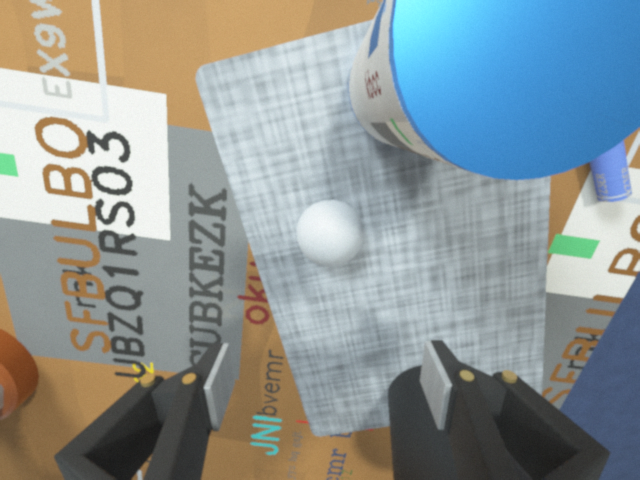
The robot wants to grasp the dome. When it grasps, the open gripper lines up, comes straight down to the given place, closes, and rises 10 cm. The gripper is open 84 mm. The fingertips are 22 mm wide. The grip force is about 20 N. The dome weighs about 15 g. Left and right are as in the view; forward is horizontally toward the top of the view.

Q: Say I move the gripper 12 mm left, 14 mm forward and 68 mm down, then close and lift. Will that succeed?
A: No.
